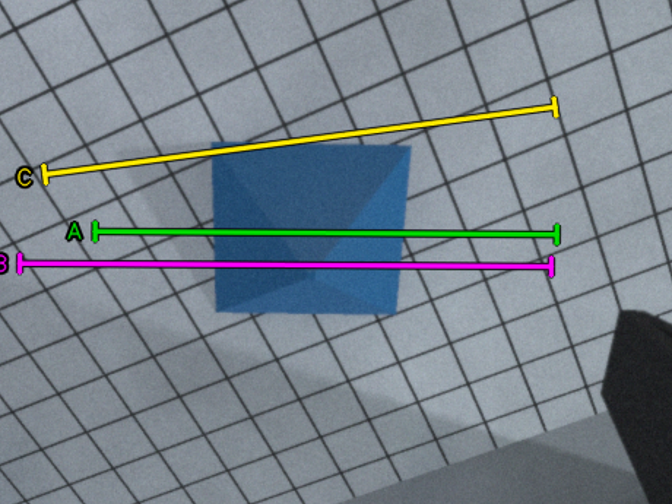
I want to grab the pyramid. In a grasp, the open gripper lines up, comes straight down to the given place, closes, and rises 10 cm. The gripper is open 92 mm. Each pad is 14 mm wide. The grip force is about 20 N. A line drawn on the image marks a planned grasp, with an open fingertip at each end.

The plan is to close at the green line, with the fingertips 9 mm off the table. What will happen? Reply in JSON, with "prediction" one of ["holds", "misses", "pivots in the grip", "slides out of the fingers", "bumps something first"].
{"prediction": "slides out of the fingers"}
